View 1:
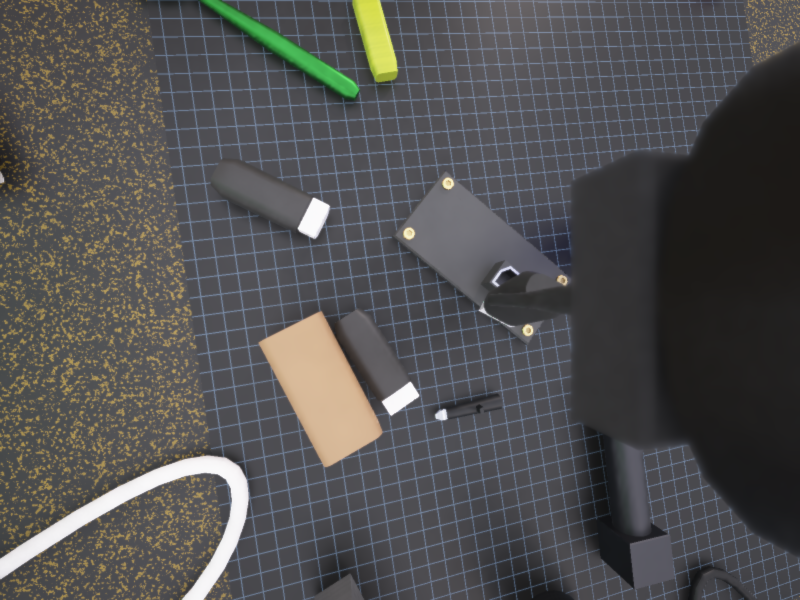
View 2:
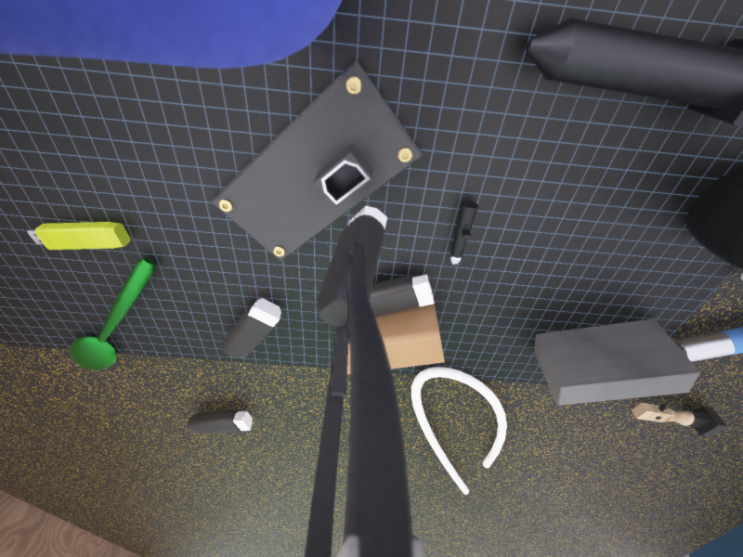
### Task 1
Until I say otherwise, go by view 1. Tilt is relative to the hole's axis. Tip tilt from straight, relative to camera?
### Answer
7° away from the camera.
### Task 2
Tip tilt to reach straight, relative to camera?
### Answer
7° toward the camera.
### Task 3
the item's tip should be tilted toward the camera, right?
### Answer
yes
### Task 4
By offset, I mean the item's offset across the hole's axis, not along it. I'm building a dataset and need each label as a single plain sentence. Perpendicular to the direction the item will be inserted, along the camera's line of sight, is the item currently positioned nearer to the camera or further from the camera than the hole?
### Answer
It is positioned nearer to the camera.
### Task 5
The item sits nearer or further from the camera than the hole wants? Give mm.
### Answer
Nearer, 12 mm.
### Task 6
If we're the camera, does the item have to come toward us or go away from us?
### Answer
away from us
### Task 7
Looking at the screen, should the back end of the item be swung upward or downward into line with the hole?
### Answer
downward
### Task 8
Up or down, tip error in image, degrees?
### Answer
Down 7°
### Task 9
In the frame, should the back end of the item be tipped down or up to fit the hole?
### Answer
down
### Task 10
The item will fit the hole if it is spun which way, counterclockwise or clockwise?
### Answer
clockwise
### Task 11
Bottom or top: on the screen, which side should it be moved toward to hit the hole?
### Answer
top
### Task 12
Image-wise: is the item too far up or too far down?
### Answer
Too far down
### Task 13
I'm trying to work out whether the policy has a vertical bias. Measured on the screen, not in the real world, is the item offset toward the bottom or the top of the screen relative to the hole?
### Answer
Bottom
